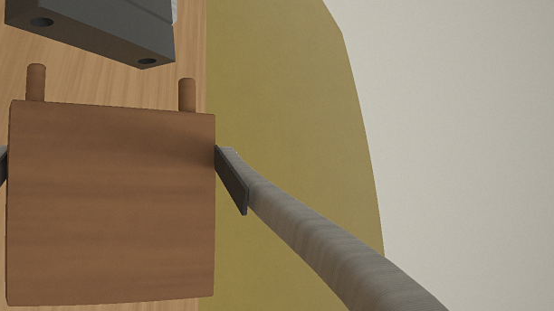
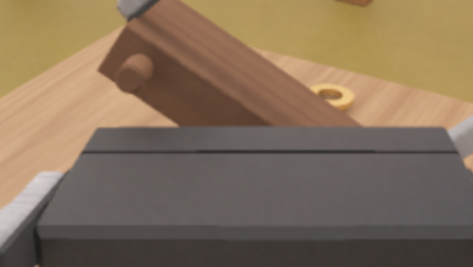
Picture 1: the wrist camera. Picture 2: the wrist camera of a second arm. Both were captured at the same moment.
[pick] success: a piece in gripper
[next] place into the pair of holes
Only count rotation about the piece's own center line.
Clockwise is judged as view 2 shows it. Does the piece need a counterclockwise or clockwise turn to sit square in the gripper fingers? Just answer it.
clockwise
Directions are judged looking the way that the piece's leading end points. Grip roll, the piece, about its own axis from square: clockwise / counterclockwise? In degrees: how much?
17° clockwise
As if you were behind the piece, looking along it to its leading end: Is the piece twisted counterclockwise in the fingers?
no
